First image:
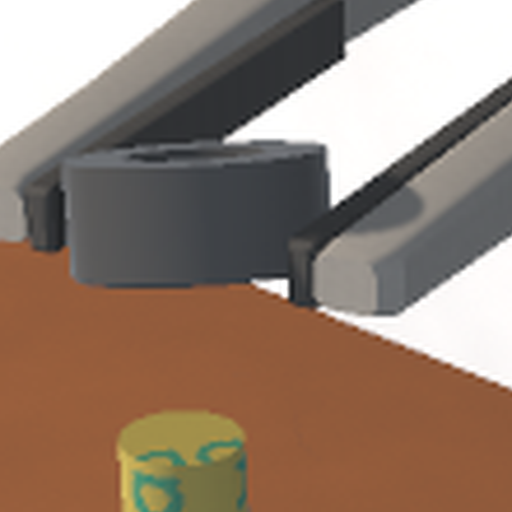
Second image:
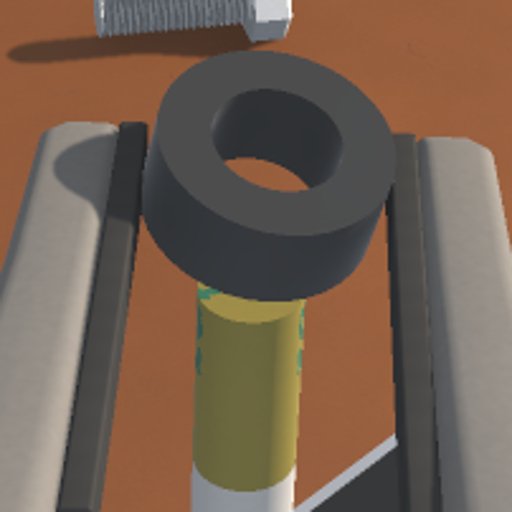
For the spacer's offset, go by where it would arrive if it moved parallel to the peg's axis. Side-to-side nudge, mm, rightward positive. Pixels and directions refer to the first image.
-2 mm

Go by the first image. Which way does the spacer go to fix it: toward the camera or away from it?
Toward the camera, 4 mm.

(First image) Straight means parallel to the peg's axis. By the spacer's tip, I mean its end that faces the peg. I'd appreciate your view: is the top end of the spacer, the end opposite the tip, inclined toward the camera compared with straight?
No

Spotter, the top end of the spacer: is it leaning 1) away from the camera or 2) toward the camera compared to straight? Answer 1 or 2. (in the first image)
1
